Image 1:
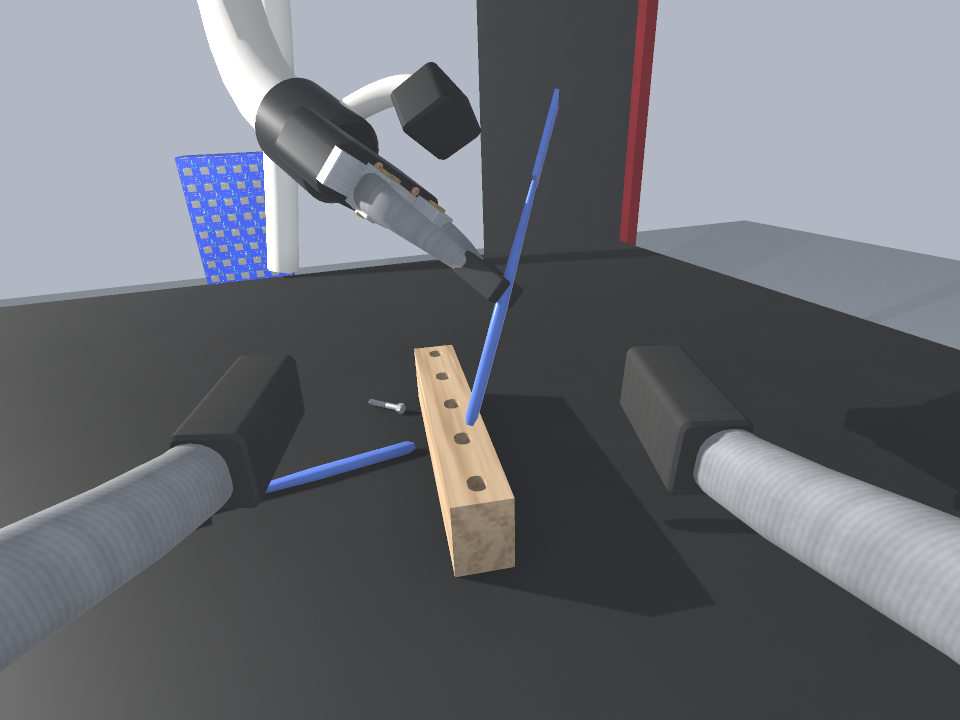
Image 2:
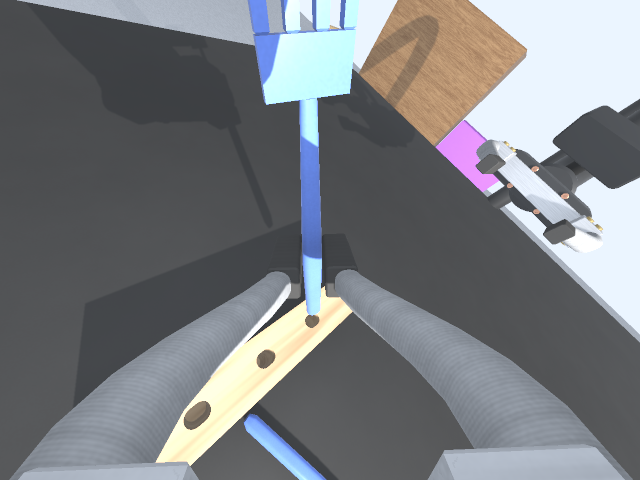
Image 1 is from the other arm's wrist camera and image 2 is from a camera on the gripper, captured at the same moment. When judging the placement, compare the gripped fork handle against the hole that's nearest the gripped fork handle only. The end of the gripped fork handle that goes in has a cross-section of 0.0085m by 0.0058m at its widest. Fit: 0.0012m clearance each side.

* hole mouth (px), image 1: [462, 438]
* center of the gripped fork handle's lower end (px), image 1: [469, 424]
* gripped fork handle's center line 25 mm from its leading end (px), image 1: [483, 374]
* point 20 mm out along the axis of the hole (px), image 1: [460, 402]
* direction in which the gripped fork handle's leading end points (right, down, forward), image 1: [-0.26, 0.96, 0.09]
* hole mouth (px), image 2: [312, 320]
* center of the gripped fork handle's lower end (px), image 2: [313, 312]
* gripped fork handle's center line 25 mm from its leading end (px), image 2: [313, 294]
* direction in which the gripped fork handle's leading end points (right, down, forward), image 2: [0.00, 0.63, 0.78]
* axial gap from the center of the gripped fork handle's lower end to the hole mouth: 7.2 mm
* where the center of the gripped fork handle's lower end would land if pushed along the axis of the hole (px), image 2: [308, 315]
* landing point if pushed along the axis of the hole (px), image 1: [470, 437]
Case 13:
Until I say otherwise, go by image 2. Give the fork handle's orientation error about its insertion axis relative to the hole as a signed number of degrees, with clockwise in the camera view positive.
21°
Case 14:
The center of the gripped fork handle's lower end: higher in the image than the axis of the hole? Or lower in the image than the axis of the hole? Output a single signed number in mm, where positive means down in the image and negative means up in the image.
-3.8
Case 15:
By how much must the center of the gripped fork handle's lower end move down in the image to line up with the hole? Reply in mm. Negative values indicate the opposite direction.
+3.8
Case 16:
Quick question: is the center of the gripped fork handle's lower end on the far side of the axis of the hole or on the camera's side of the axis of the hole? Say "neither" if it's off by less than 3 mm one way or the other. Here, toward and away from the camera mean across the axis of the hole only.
neither
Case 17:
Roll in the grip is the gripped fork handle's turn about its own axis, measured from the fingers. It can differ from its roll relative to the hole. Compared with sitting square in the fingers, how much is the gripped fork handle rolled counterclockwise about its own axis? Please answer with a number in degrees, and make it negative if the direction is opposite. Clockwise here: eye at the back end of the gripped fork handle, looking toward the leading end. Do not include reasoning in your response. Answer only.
+19
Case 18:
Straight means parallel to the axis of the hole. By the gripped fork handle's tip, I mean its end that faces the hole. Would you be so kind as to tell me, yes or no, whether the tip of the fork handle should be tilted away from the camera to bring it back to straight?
No
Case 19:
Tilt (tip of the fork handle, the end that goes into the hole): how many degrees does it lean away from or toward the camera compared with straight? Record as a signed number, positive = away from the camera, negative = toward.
19°
